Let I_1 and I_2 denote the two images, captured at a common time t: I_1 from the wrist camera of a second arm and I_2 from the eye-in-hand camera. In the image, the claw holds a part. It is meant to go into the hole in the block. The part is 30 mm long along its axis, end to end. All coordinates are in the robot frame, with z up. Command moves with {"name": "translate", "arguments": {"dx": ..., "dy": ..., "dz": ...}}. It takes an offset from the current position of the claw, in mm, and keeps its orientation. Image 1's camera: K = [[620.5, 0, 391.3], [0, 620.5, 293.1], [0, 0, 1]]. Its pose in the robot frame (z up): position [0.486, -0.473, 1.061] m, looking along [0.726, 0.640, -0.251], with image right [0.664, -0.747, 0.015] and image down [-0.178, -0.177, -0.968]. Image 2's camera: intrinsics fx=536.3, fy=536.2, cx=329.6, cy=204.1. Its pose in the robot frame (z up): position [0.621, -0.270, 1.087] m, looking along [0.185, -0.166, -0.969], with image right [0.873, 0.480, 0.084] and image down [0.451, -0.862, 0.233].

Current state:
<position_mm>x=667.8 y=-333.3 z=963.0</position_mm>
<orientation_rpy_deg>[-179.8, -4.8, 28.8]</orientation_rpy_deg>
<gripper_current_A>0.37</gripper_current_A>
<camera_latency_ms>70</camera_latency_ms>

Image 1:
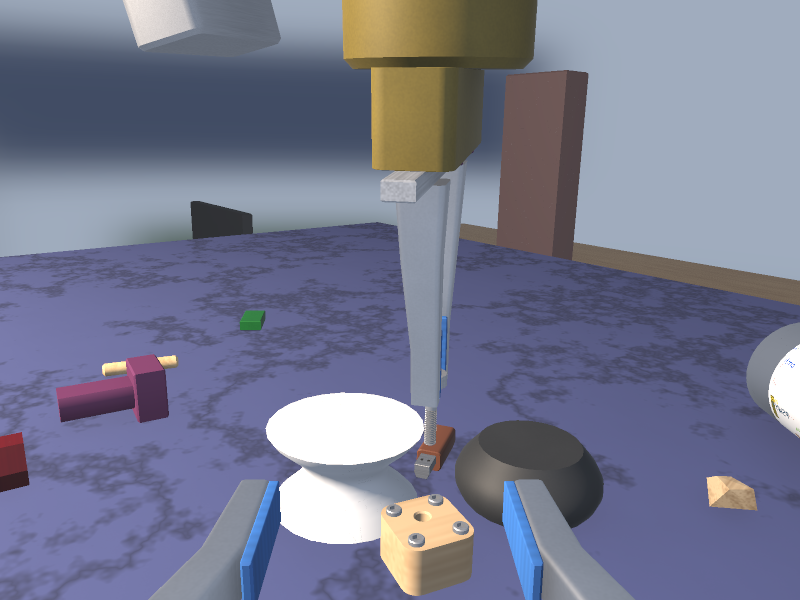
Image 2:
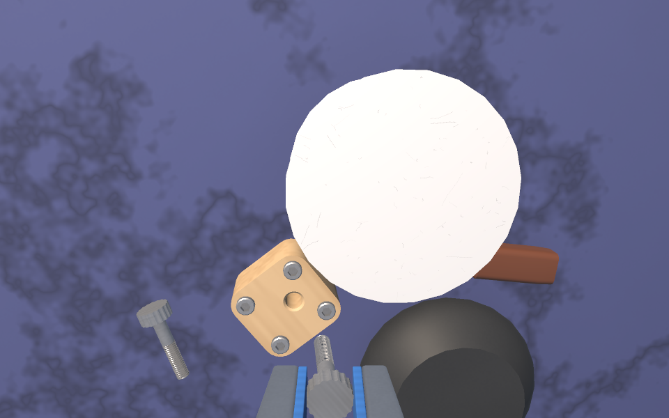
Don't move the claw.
{"name": "translate", "arguments": {"dx": 0.0, "dy": 0.0, "dz": 0.0}}
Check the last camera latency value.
70 ms
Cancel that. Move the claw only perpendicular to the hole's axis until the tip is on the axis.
{"name": "translate", "arguments": {"dx": -7.3, "dy": -3.1, "dz": 0.0}}
